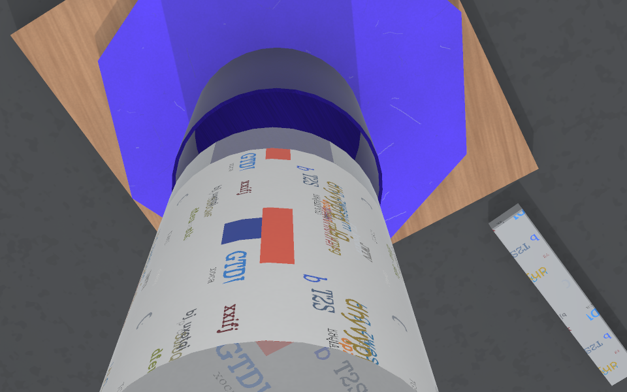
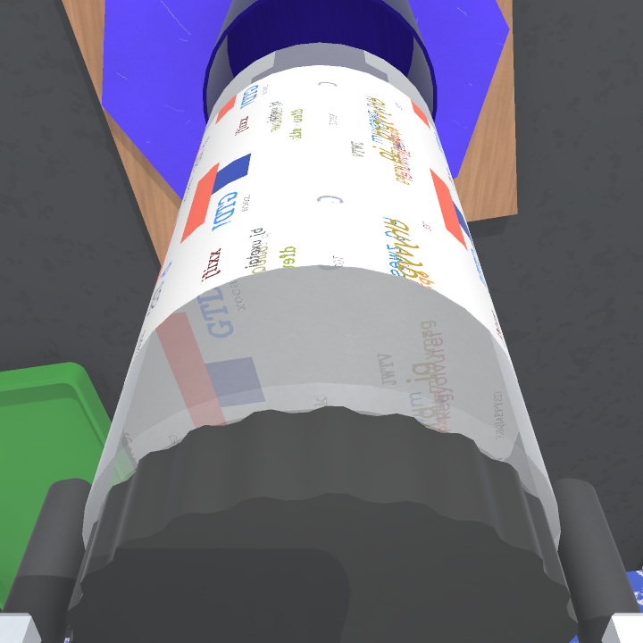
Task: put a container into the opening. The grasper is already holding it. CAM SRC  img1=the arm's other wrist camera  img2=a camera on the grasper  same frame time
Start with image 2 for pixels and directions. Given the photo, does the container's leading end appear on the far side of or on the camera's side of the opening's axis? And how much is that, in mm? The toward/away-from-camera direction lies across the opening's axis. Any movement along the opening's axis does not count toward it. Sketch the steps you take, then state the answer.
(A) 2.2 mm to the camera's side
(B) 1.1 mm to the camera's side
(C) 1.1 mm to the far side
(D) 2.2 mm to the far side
Image 2: leading end at (320, 159), opening at (320, 108)
Image 1: leading end at (274, 227), opening at (277, 190)
Let g be the gap along the axis, d the offset away from image 2's camera, and s the offset to the right in image 2
s ≈ 0.3 mm
In image 2 it looks 13.4 mm out along the axis: 0.35 g + 0.94 d = 13.4
In image 1 it looks 10.8 mm out along the axis: 0.39 g - 0.86 d + 0.32 s = 10.8
Solving: g = 32.3 mm, d = 2.2 mm
=> D
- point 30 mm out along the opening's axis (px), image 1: (277, 229)
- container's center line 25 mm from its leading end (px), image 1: (273, 268)
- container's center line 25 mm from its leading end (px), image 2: (320, 202)
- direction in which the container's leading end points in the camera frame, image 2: [0.00, -0.60, 0.80]
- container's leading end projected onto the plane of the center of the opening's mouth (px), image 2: (320, 115)
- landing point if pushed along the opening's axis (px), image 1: (275, 185)
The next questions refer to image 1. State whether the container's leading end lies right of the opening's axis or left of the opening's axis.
left
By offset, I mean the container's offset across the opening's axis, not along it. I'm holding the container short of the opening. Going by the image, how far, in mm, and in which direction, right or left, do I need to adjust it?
1.0 mm, right
